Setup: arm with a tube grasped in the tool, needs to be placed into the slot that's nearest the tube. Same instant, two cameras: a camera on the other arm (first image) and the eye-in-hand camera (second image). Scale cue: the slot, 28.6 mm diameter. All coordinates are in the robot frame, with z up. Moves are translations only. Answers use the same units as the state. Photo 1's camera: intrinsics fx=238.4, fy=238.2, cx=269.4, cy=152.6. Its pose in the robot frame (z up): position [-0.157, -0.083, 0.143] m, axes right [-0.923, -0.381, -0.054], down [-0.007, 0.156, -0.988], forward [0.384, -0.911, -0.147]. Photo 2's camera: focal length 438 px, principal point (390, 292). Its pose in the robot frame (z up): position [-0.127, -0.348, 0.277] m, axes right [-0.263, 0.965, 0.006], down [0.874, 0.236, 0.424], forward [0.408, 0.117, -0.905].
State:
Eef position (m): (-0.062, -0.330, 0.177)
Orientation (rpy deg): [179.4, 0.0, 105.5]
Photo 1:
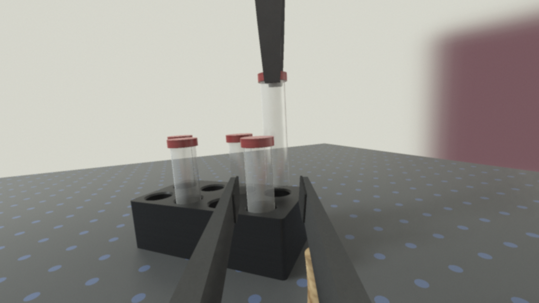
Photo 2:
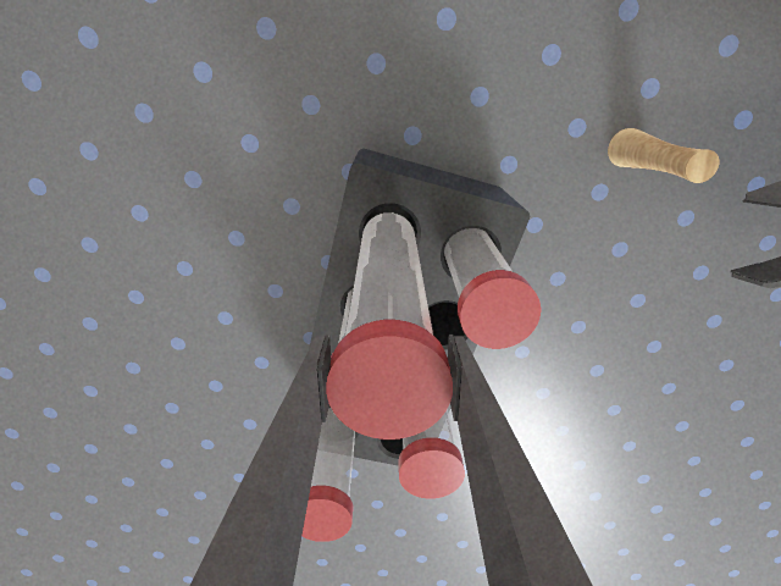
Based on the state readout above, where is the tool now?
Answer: (-0.062, -0.330, 0.177)
